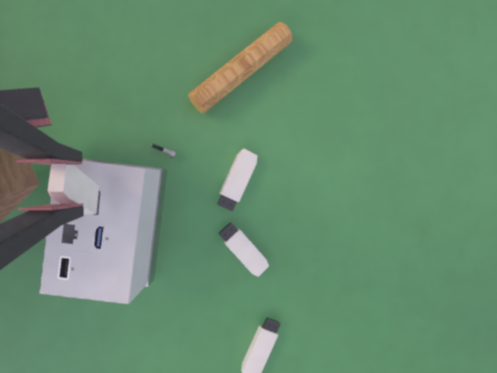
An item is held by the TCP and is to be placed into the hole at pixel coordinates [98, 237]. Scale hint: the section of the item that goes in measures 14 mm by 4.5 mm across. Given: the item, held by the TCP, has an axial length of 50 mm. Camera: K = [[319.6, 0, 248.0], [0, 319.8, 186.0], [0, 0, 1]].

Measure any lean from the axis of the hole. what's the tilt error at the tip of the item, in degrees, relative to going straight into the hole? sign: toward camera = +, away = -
-11°

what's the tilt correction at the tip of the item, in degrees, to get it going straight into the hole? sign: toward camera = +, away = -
+11°

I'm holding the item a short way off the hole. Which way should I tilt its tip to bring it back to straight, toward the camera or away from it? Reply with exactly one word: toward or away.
toward

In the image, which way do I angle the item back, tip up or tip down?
Tip up

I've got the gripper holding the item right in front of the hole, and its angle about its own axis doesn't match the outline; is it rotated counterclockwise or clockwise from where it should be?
It's rotated 8° counterclockwise from where it should be.

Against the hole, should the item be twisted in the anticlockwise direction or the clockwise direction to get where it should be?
clockwise

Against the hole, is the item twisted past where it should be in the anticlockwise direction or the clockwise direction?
anticlockwise

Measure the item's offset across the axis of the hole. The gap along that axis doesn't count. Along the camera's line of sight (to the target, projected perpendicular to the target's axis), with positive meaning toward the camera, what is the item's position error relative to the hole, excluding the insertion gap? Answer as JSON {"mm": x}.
{"mm": 9}

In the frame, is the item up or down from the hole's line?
It's up from the line in the frame.

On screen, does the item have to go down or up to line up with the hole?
Down

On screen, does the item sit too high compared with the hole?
Yes
